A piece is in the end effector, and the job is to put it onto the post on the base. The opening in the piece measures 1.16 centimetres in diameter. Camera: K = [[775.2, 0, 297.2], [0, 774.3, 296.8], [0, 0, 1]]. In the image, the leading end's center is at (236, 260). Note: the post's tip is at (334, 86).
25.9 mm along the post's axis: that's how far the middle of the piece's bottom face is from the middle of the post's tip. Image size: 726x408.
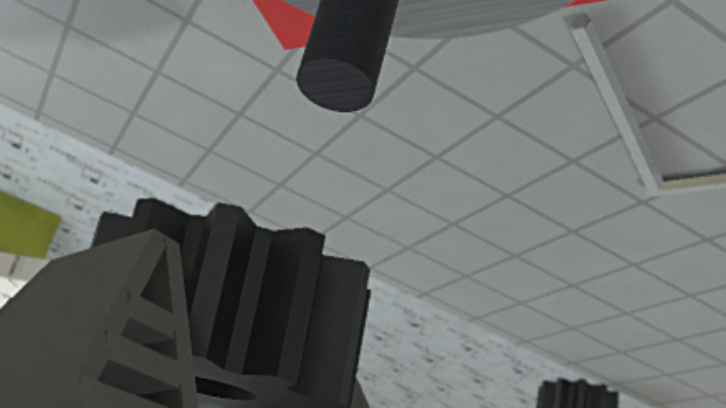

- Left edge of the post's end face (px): (296, 74)
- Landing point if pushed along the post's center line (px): (290, 90)
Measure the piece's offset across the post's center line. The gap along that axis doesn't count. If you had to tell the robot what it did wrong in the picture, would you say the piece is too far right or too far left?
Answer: I'd say it's too far left.
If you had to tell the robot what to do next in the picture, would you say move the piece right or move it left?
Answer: I'd say move it right.
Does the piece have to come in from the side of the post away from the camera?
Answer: Yes
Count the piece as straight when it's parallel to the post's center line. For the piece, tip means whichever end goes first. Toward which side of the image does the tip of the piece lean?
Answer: Left
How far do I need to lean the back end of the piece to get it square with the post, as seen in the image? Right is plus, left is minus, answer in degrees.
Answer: -4.1°
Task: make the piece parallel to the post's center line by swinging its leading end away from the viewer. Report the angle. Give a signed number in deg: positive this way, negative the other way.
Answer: 4.8
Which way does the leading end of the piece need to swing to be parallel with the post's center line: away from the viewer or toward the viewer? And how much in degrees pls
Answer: 4.8° away
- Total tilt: 6.3°
